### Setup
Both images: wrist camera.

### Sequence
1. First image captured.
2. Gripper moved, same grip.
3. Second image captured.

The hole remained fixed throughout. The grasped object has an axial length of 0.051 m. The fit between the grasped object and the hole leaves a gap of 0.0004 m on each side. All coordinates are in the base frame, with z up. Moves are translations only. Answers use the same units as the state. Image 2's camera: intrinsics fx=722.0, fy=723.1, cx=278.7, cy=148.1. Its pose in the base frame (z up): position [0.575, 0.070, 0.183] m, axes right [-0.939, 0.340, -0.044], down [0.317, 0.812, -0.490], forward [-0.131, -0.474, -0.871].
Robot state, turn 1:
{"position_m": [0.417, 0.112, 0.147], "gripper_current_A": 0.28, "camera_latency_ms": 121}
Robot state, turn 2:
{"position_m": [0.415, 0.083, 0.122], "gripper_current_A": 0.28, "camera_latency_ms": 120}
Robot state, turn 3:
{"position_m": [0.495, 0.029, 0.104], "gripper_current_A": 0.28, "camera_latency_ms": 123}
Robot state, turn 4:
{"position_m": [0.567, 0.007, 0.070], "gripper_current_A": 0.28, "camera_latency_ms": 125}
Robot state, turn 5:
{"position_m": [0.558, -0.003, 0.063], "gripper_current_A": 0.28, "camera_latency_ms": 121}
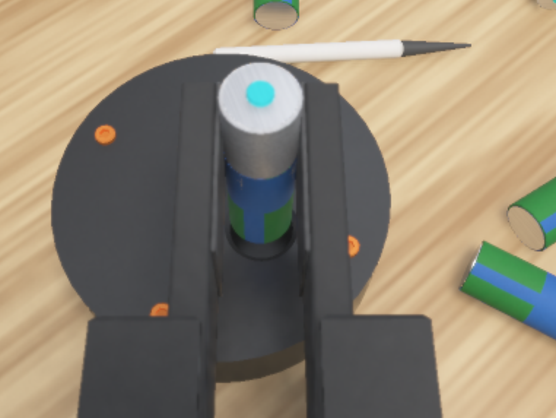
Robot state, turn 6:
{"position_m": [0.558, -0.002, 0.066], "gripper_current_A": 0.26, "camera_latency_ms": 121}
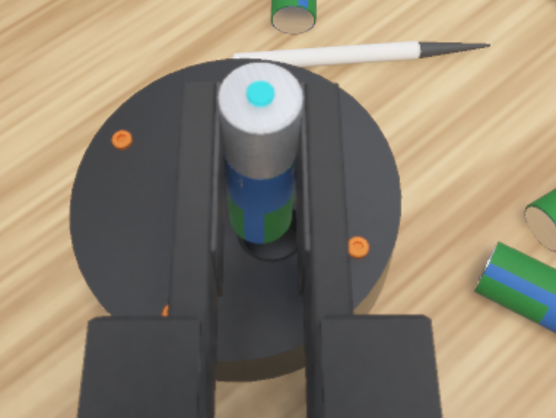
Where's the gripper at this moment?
[0.558, -0.002, 0.066]
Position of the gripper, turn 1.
[0.417, 0.112, 0.147]
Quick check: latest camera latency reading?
121 ms
